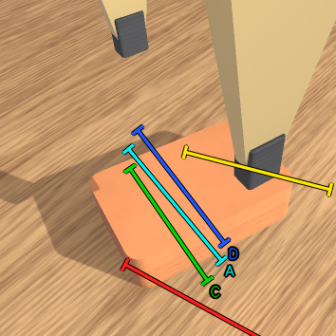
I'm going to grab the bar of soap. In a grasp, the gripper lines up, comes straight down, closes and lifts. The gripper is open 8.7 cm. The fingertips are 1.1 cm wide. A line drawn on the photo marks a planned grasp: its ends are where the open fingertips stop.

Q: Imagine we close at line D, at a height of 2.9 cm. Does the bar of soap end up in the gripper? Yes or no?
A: No
